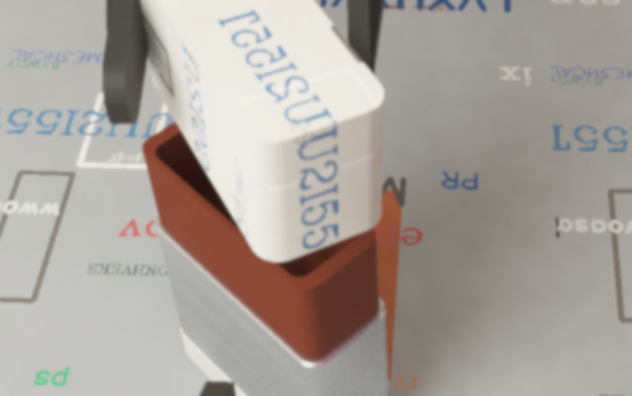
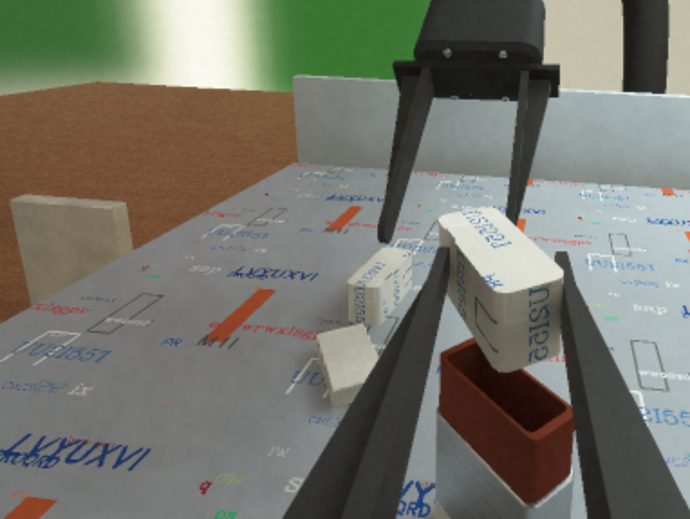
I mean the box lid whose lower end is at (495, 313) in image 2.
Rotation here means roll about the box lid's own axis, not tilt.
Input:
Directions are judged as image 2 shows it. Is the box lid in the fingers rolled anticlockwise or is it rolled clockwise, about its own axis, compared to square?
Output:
anticlockwise
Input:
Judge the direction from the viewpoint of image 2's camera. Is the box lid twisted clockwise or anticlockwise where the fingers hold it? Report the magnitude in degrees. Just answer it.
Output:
anticlockwise, 26°
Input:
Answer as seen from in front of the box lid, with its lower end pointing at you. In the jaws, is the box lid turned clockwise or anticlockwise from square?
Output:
clockwise
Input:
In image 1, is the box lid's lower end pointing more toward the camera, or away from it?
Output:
away
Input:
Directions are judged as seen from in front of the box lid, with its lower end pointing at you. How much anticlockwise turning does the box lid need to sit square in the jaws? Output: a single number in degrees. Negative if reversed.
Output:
26
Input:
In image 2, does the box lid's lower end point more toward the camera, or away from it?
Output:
away
